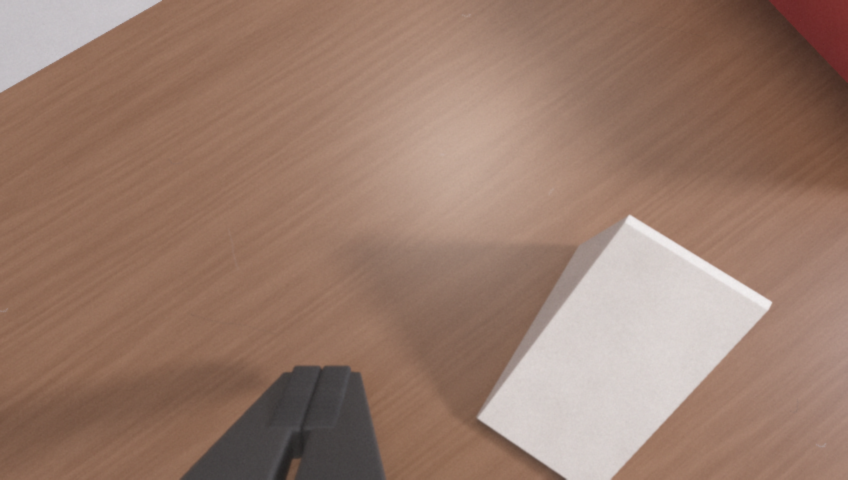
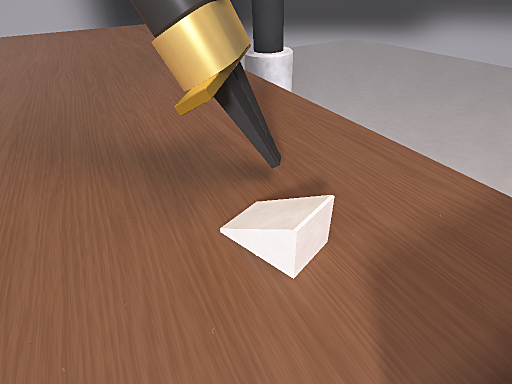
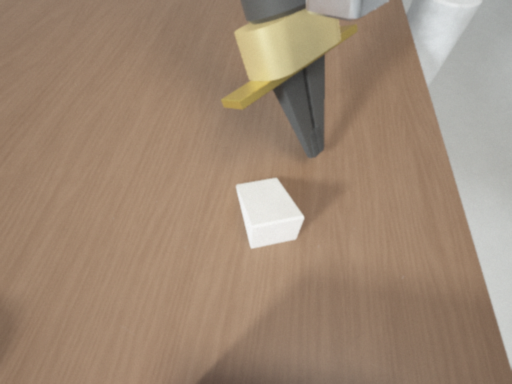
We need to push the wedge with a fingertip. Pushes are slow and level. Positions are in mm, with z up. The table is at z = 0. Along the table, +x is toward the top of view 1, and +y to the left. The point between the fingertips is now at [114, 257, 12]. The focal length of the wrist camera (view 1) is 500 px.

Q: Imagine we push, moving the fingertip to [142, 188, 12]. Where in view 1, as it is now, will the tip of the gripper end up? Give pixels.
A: [592, 267]

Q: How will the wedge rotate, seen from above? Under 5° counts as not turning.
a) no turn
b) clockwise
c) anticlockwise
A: b

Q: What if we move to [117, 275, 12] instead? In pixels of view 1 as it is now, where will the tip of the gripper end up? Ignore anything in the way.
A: [253, 363]
